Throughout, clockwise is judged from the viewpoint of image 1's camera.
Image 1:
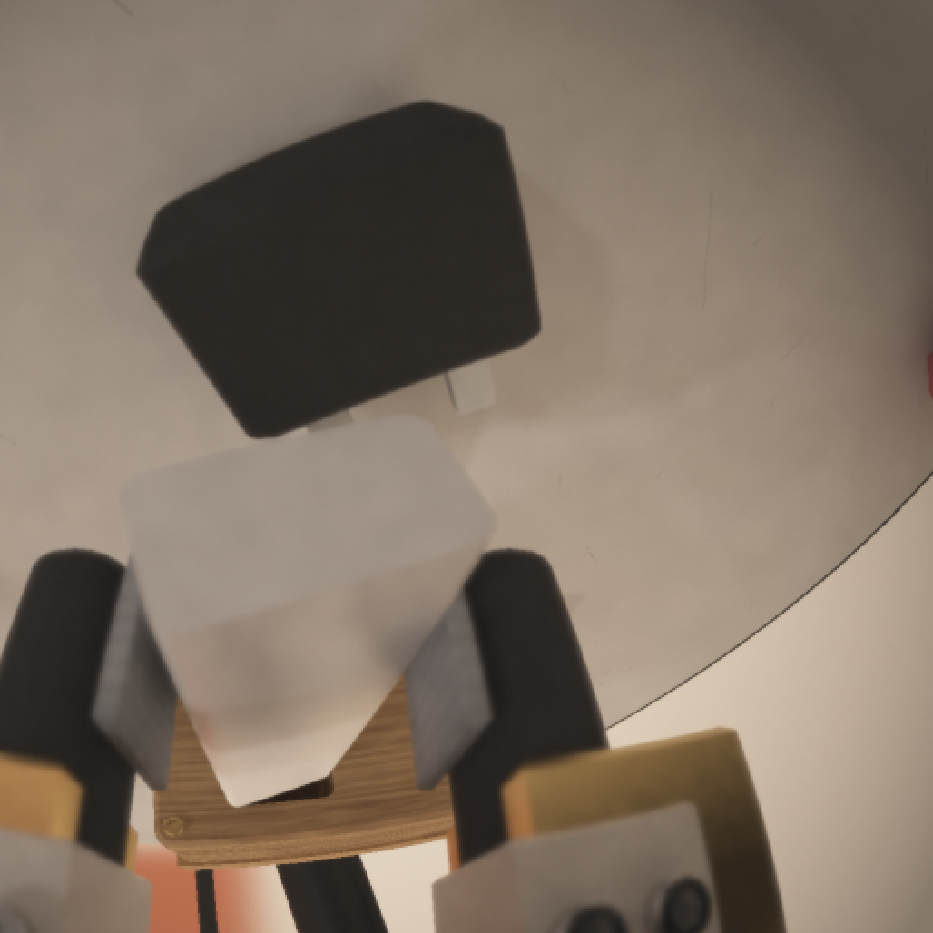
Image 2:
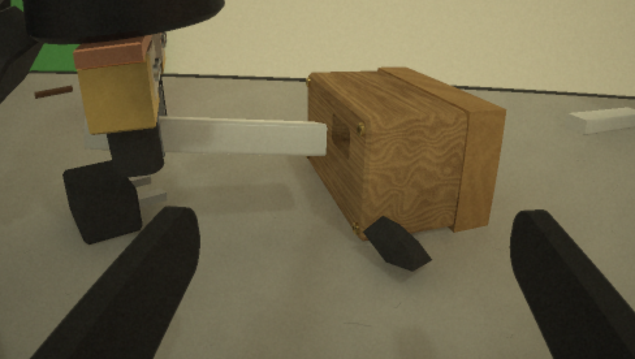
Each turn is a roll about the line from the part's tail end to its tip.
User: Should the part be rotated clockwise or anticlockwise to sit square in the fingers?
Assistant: clockwise

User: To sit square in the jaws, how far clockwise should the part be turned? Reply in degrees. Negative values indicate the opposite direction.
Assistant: 20.4

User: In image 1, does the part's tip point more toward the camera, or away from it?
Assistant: away
